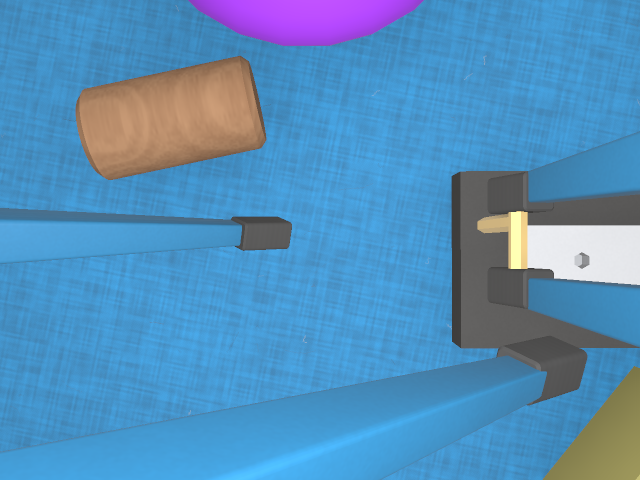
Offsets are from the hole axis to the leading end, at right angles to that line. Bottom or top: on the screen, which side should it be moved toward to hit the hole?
bottom

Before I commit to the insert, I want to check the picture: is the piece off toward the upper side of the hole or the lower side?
It's off toward the upper side in the picture.

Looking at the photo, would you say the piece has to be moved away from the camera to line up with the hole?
Yes

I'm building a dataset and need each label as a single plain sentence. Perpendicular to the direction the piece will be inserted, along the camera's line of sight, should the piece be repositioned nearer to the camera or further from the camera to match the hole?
It should be repositioned further from the camera.

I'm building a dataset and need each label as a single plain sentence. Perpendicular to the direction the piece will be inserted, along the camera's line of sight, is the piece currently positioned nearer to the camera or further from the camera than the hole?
It is positioned nearer to the camera.
